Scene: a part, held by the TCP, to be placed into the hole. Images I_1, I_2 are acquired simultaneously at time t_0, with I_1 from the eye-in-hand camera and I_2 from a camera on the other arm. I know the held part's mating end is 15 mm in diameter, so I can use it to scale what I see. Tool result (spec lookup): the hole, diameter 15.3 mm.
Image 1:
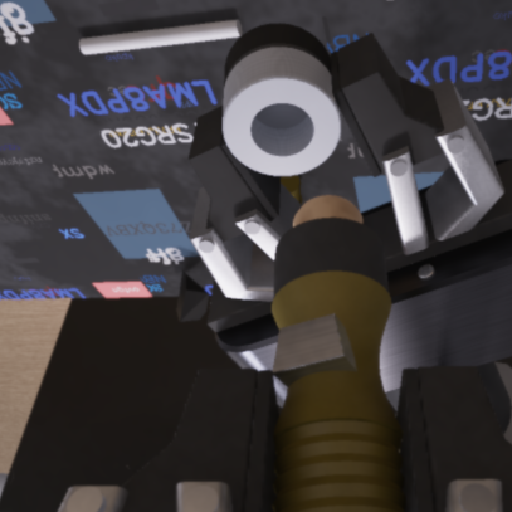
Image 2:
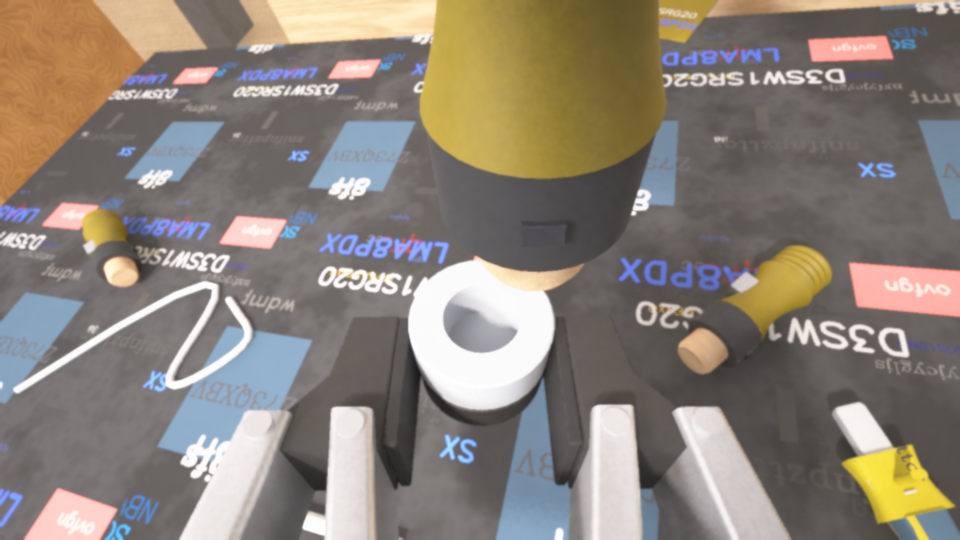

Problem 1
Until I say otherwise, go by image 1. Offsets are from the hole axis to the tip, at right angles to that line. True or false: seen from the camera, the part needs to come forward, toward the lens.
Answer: True
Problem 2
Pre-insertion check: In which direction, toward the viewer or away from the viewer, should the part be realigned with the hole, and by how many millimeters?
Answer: Toward the viewer, 2 mm
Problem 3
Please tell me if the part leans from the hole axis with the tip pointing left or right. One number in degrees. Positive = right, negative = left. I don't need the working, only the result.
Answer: 3
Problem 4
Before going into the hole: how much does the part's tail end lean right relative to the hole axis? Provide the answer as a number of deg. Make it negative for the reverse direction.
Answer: -3
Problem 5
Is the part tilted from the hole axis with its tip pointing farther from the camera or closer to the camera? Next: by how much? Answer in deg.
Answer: 1 degree closer
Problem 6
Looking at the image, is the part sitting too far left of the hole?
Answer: No
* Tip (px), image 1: (327, 217)
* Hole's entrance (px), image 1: (282, 130)
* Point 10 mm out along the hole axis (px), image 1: (284, 158)
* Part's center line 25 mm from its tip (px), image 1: (331, 311)
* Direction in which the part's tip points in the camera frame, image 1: [-0.03, -0.83, 0.56]
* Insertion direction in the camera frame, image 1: [-0.08, -0.82, 0.57]
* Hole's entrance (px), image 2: (481, 317)
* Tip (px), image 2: (531, 252)
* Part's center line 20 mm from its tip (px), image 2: (537, 132)
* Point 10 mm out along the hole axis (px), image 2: (481, 289)
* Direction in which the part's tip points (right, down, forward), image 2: [0.06, 0.57, 0.82]
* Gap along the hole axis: 28 mm
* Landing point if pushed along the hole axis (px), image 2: (519, 342)
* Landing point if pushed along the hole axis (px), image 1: (318, 136)
